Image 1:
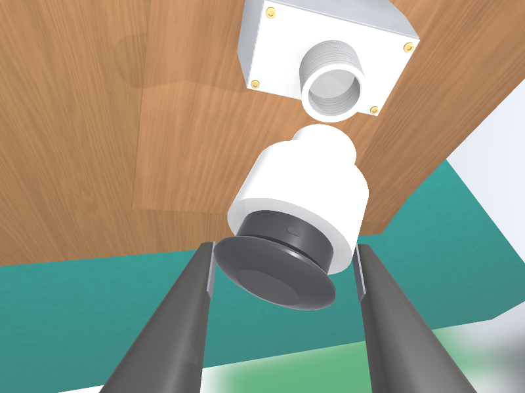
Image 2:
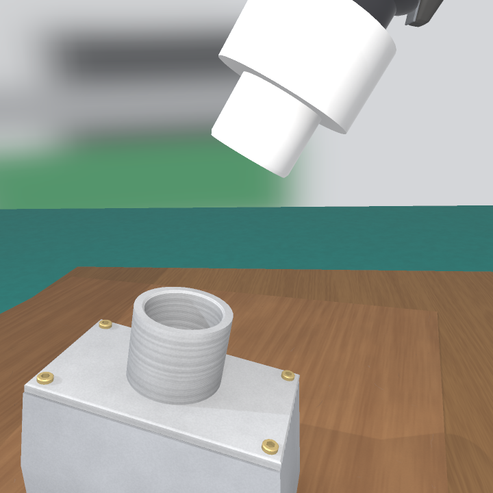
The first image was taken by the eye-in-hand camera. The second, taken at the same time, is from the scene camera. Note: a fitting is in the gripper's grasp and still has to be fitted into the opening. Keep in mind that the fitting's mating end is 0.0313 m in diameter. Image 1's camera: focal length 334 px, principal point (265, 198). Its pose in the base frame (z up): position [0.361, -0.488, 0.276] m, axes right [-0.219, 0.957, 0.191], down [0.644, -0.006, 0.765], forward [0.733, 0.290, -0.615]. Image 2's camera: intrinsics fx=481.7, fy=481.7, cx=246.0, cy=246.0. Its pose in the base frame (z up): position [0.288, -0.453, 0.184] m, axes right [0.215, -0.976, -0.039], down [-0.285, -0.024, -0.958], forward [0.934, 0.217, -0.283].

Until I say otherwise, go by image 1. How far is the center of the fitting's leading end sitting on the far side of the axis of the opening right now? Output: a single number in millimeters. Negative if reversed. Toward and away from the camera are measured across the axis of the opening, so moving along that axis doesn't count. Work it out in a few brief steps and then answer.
Image 1: tip at (323, 149), opening at (334, 95)
Image 2: tip at (248, 156), opening at (184, 308)
Let g be the gap along the axis, d the offset away from image 1's camera, and s the offset to the right in image 1
s ≈ -10.5 mm
In image 1 it looks 22.8 mm out along the axis: 0.54 g + 0.84 d + 0.04 s = 22.8
In image 2 it looks 55.7 mm out along the axis: 0.89 g + 0.45 d - 0.1 s = 55.7
Solving: g = 70.3 mm, d = -17.5 mm
Answer: -17.5
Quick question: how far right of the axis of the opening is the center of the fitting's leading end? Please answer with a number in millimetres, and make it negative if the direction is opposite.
-10.5
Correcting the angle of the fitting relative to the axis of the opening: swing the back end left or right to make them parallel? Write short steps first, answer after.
Tip at (323, 149)
50 mm back along its center line: (289, 234)
If it were straight, that would be at (335, 235)
The difference has a component of 46.3 px left
At about 2.6 px/mm, that's 46.3 / 2.6 = 17.8 mm
Its back end leans asin(17.8 / 50) = 21° that way, so its tip points right
Answer: Right
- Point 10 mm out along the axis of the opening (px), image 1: (335, 104)
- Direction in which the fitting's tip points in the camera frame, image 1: [0.37, -0.75, 0.55]
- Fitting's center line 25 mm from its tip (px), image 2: (284, 92)
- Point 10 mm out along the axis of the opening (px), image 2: (187, 287)
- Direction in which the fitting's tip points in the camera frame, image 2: [-0.50, 0.84, 0.20]
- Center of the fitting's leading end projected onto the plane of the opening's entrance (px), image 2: (217, 329)
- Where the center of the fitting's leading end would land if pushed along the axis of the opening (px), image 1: (313, 75)
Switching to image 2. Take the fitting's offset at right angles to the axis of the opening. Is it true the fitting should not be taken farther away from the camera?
No
